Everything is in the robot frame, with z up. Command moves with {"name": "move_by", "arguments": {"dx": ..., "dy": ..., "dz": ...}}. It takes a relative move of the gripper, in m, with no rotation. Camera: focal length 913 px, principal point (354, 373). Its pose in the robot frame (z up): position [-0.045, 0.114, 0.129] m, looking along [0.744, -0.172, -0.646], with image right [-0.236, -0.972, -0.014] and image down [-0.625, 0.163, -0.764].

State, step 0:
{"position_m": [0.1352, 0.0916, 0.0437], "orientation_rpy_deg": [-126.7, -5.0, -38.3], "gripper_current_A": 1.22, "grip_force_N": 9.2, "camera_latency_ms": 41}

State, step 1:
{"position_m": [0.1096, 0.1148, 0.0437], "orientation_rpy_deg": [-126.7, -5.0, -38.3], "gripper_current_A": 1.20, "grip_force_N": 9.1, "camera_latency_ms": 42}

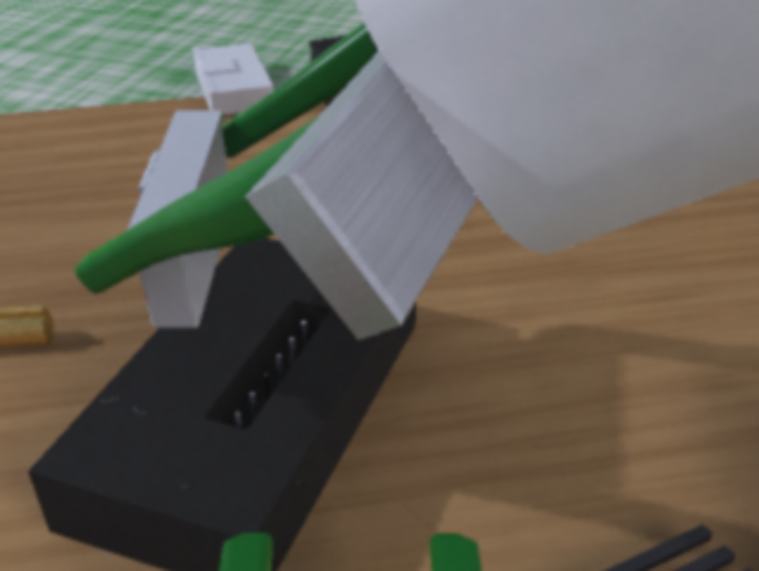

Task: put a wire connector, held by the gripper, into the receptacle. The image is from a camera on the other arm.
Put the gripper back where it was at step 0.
{"name": "move_by", "arguments": {"dx": 0.0256, "dy": -0.0232, "dz": 0.0000}}
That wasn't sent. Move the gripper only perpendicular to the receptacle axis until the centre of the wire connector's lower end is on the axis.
{"name": "move_by", "arguments": {"dx": -0.0141, "dy": -0.0114, "dz": 0.0000}}
